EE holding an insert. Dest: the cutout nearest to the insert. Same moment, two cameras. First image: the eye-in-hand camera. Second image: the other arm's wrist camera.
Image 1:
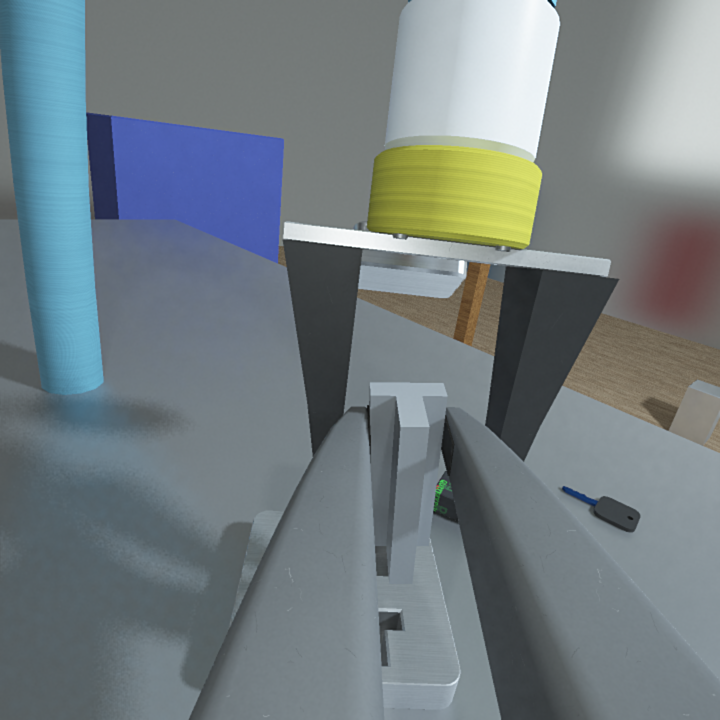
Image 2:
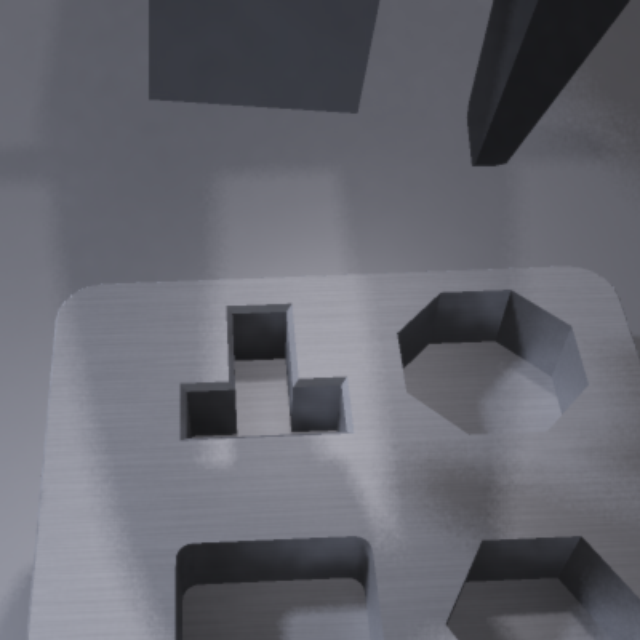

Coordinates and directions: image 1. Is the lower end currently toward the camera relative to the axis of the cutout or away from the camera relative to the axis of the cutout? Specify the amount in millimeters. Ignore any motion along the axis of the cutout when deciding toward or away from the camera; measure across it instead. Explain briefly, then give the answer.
Image 1: lower end at [397, 555], cutout at [374, 635]
Image 2: lower end at [251, 50], cutout at [263, 367]
Let g be the gap along the axis, d the offset away from image 1's camera, and s the offset to the right in image 1
s ≈ 2.7 mm
In image 1 it looks 27.6 mm out along the axis: 0.61 g + 0.8 d - 0.01 s = 27.6
In image 2 it looks 39.3 mm out along the axis: 0.61 g - 0.78 d + 0.17 s = 39.3
Solving: g = 54.6 mm, d = -7.1 mm
So: toward, 7.1 mm
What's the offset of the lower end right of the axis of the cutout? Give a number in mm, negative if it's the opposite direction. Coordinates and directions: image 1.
2.7
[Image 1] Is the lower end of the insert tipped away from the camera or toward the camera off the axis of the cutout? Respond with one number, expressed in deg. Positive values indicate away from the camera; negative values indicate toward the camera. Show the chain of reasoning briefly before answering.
If it were straight, the insert would be seen about 45° from end-on
It's seen about 40° from end-on
Its back end leans 45 - 40 = 5° toward the camera, so its lower end points away from the camera
So: 5
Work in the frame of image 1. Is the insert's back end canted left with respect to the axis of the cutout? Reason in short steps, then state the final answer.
Lower end at [397, 555]
50 mm back along its center line: [406, 450]
If it were straight, that would be at [420, 443]
The difference has a component of 12.3 px left
At about 3.06 px/mm, that's 12.3 / 3.06 = 4.0 mm
Its back end leans asin(4.0 / 50) = 5° that way, so its lower end points right
So: yes
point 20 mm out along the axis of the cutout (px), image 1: [381, 602]
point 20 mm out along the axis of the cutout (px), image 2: [262, 286]
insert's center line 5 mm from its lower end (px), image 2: [255, 11]
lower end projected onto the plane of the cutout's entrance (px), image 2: [255, 332]
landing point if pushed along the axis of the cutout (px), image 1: [378, 652]
